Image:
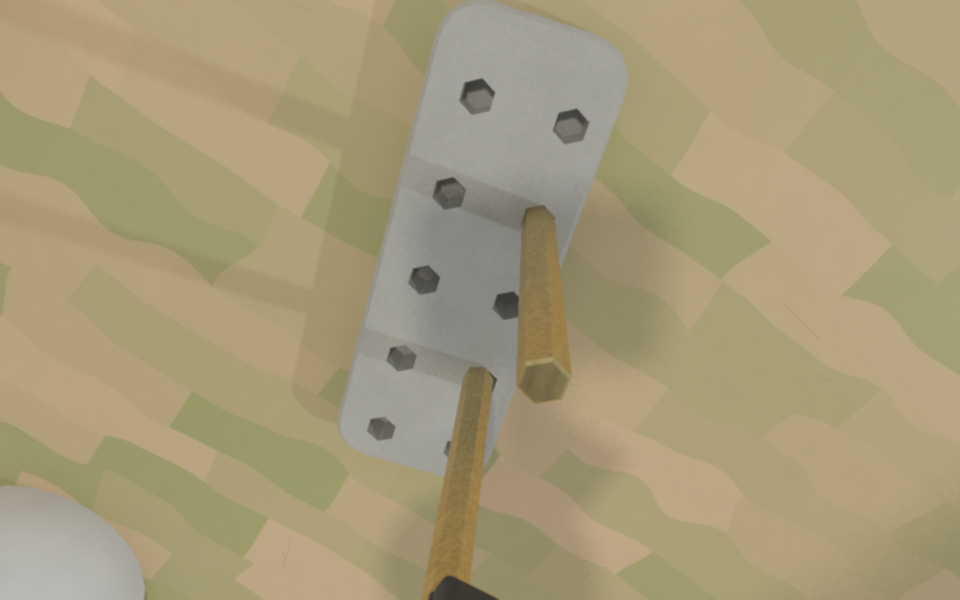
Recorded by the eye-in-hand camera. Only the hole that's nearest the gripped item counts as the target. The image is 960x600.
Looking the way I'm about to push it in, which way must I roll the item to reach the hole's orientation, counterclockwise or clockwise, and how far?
Counterclockwise, 14.1°.
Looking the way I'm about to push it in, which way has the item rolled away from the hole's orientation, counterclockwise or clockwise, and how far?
Clockwise, 14.1°.
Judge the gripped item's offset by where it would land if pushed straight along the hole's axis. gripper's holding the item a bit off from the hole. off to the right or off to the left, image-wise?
to the left
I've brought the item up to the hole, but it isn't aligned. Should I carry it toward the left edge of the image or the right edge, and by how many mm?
The right edge, 1.1 mm
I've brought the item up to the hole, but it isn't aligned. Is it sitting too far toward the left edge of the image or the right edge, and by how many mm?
The left edge, 1.1 mm
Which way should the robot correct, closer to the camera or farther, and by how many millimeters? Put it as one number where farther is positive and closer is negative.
+1.4 mm
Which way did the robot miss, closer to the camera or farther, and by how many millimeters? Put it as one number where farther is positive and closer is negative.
-1.4 mm
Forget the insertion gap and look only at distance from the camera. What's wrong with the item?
Too close to the camera.
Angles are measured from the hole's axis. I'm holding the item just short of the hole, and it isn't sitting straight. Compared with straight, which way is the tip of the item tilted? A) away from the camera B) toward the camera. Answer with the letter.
B
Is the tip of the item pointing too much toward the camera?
Yes
